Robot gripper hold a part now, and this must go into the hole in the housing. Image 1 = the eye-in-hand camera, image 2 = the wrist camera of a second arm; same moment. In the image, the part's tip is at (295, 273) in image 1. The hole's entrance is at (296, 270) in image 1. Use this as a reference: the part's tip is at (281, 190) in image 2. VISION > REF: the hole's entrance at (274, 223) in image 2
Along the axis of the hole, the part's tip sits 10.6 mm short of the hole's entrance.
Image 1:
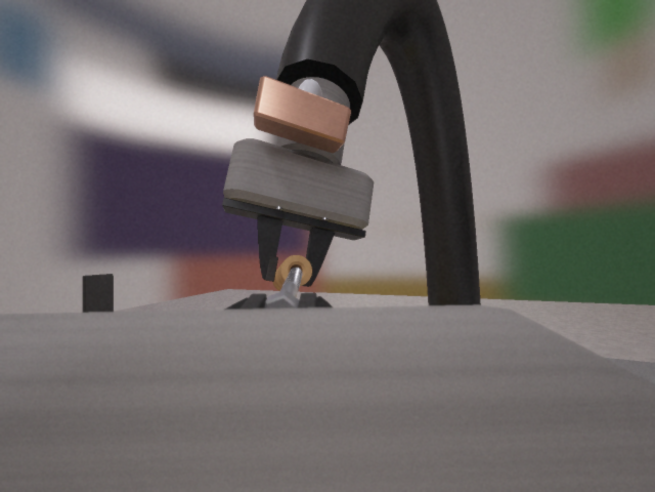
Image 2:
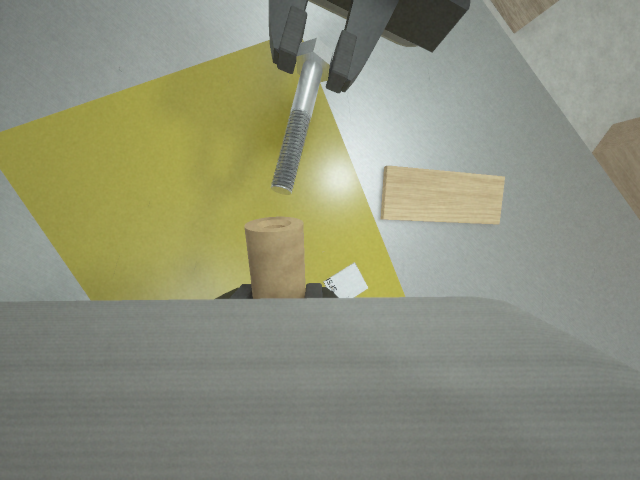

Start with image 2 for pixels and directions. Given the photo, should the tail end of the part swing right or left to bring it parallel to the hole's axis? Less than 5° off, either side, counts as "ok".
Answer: Left
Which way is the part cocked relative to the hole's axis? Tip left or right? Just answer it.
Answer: Left
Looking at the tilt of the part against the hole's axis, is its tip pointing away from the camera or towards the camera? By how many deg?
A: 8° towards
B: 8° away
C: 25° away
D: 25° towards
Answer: D
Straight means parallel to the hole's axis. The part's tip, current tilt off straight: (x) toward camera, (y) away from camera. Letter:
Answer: x
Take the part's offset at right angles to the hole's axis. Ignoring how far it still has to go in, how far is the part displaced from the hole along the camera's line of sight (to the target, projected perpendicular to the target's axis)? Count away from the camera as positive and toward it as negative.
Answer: +3.9 mm
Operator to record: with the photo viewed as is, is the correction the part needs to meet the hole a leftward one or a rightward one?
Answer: Leftward
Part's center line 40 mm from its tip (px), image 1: (286, 298)
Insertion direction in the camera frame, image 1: [-0.32, 0.26, 0.91]
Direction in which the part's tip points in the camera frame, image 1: [-0.02, -0.16, 0.99]
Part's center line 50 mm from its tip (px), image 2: (313, 67)
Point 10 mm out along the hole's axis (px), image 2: (272, 194)
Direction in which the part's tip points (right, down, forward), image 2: [-0.22, 0.97, -0.13]
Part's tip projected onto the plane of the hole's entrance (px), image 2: (283, 220)
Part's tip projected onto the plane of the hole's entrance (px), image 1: (292, 276)
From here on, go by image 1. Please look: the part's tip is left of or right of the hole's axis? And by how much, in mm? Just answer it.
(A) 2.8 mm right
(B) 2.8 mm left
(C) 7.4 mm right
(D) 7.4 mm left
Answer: B
